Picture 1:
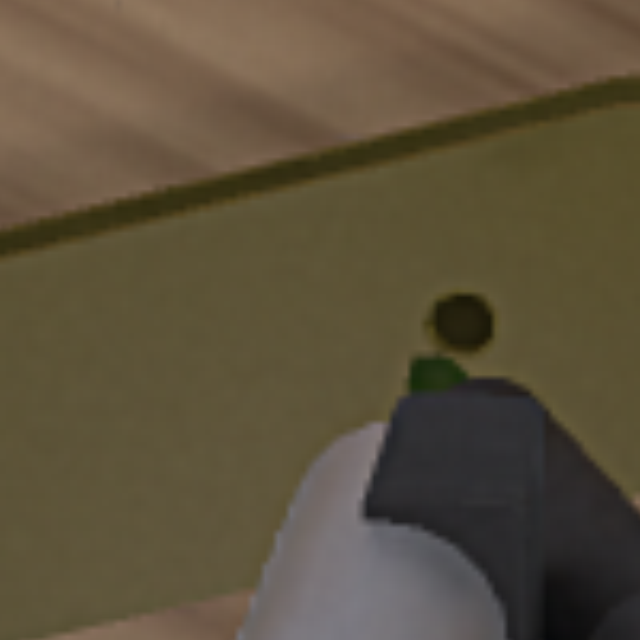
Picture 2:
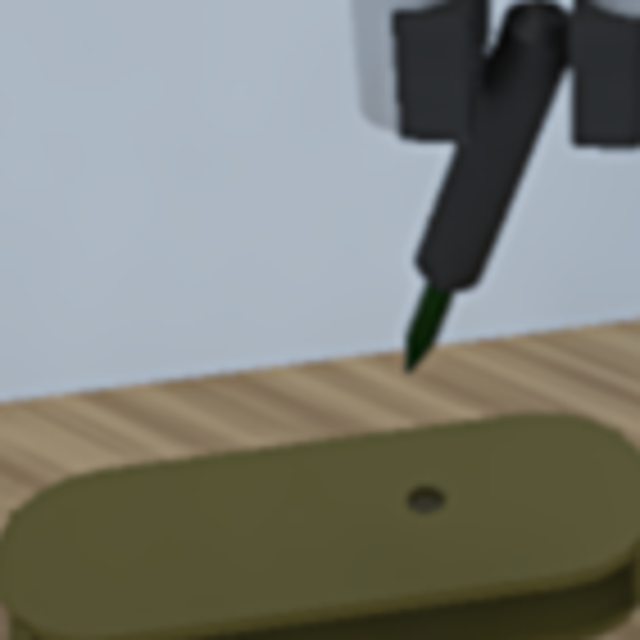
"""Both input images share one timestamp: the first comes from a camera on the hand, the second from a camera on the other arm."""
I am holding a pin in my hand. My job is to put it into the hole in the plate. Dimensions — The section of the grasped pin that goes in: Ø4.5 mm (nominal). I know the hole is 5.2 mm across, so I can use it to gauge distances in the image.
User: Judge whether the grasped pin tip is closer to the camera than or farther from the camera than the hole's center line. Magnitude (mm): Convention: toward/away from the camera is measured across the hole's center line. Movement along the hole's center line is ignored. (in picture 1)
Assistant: 2.5 mm closer
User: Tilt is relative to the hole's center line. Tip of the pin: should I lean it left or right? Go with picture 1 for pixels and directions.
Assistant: Right.
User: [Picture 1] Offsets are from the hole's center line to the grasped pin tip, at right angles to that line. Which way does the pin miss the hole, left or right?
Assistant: left
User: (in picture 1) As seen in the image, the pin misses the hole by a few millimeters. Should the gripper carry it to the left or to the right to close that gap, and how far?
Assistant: To the right, 2.6 mm
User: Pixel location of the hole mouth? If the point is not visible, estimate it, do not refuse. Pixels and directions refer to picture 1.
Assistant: (461, 326)
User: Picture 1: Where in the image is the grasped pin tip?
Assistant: (415, 360)
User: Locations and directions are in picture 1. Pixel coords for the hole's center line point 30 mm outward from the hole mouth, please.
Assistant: (429, 441)
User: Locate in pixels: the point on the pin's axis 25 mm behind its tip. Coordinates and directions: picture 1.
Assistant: (502, 467)
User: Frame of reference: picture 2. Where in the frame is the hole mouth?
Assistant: (425, 497)
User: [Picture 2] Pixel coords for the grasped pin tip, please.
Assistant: (407, 373)
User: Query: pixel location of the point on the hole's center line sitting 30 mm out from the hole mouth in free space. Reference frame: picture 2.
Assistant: (414, 338)
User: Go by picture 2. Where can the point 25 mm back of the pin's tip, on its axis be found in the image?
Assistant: (459, 238)
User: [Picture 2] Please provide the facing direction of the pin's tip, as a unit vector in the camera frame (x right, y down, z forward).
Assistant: [-0.25, 0.69, 0.68]
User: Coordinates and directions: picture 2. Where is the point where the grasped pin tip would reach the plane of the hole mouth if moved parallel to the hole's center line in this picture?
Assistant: (414, 480)
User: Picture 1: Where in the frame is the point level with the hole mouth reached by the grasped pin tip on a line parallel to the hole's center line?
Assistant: (439, 288)
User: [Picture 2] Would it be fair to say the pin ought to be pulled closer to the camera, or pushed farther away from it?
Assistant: pulled
